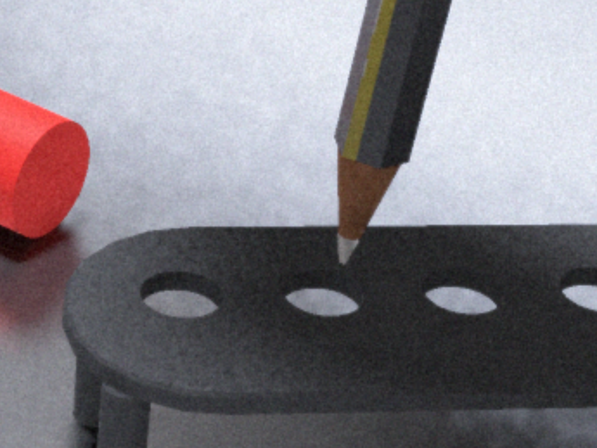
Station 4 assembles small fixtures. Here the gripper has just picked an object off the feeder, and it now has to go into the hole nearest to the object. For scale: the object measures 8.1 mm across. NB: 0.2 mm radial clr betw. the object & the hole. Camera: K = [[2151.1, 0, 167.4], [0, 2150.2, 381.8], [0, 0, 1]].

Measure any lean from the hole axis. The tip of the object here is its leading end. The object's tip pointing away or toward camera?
toward

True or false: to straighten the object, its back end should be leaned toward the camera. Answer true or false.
true

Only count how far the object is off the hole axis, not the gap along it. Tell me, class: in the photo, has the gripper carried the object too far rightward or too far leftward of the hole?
It has carried it too far rightward.

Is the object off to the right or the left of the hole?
It's off to the right.

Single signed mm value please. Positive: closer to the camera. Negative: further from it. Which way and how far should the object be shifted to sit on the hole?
2.5

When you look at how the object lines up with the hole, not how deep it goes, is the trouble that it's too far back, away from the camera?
Yes

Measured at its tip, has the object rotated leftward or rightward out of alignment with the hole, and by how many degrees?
Leftward, 5°

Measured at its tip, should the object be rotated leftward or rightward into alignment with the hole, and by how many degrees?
Rightward, 5°
